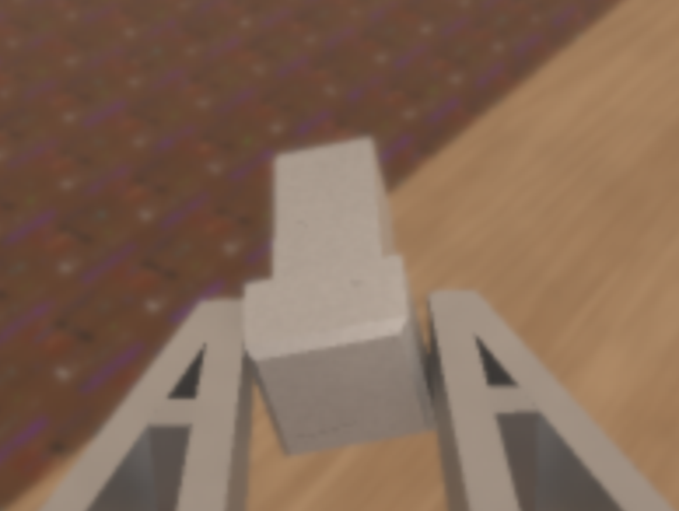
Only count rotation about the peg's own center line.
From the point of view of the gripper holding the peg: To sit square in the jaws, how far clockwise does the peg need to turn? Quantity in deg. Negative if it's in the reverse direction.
11
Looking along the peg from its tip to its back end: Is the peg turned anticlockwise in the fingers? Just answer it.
No
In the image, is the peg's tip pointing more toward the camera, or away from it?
Away
